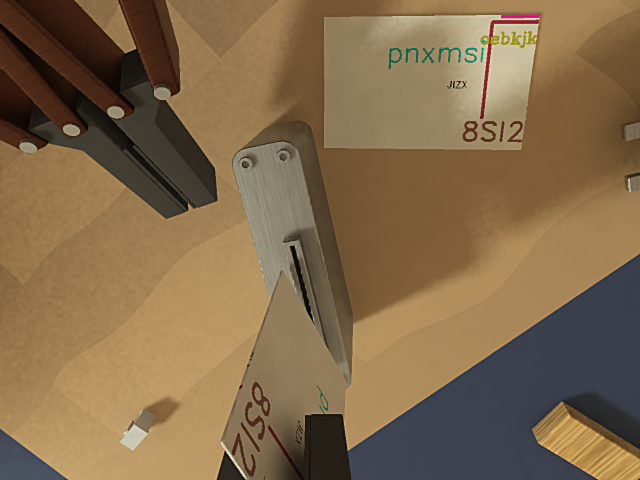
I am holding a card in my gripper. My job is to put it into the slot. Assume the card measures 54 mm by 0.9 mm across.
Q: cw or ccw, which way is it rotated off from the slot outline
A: ccw
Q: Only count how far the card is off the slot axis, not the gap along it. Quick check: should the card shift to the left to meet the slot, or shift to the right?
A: It should shift to the left.
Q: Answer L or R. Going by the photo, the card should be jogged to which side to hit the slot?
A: L
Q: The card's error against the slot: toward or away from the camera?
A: Away
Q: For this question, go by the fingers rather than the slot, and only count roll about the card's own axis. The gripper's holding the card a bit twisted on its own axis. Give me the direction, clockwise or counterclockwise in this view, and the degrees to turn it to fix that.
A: Clockwise, 27°
